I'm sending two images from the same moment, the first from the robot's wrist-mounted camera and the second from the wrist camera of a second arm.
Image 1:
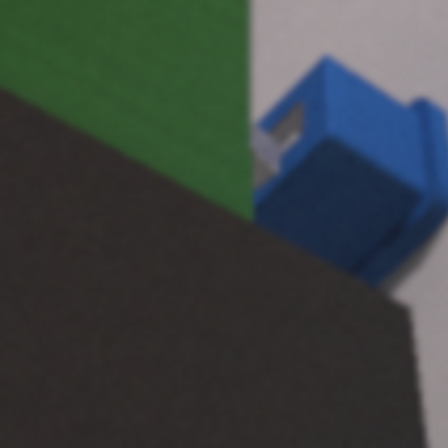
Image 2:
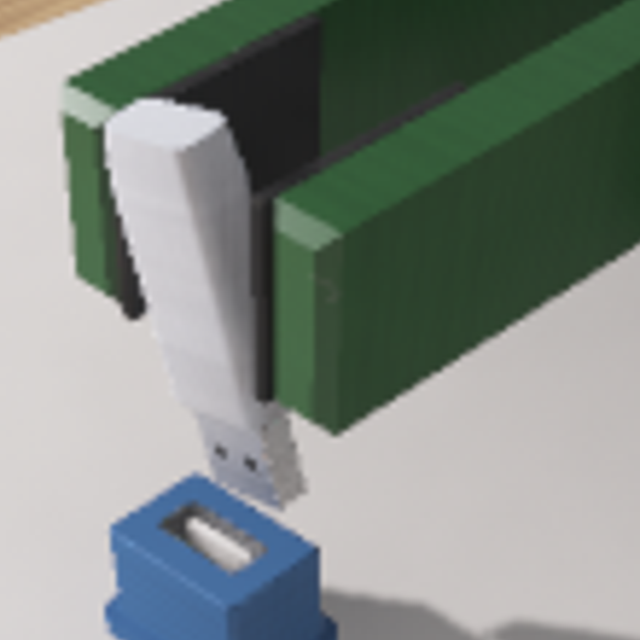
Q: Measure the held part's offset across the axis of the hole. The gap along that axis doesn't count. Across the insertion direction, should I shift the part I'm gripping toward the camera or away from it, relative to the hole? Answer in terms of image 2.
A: I should shift it toward the camera.
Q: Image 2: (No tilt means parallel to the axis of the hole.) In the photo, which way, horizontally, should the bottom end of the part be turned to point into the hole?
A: Left
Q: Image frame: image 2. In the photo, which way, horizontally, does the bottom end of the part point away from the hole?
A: Right
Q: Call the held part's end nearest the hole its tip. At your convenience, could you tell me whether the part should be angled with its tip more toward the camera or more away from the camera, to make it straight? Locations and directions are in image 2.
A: Away
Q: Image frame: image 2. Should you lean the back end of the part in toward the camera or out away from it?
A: toward
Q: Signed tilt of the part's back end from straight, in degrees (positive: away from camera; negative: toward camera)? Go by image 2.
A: +4°
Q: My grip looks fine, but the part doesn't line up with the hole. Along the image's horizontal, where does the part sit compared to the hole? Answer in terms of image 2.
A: To the right of it.
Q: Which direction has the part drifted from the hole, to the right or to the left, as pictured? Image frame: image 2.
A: It has drifted to the right.
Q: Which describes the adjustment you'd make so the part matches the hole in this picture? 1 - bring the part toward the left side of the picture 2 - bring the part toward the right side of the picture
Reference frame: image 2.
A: 1
